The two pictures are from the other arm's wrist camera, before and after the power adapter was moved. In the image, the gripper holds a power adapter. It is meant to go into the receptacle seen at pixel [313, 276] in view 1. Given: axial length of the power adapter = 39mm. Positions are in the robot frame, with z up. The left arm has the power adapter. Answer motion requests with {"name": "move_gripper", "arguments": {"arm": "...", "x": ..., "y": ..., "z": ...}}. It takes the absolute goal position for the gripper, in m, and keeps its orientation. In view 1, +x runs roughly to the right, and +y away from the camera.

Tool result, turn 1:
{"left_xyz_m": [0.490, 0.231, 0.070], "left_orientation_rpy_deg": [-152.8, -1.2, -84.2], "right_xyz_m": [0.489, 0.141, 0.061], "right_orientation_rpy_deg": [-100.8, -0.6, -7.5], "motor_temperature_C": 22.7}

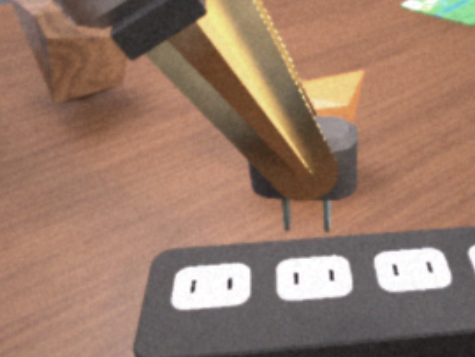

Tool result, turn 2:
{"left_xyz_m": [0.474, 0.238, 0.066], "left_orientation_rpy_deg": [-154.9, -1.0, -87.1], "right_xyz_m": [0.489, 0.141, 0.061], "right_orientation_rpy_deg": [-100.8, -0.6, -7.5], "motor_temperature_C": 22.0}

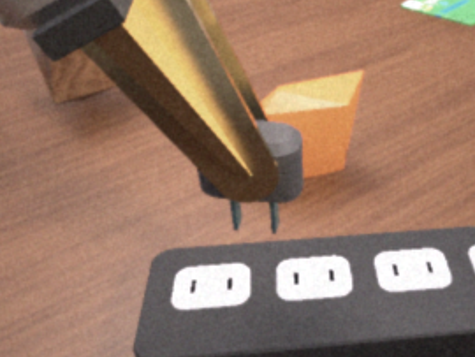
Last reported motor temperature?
22.0 C
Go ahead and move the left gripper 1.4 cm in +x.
{"name": "move_gripper", "arguments": {"arm": "left", "x": 0.488, "y": 0.238, "z": 0.066}}
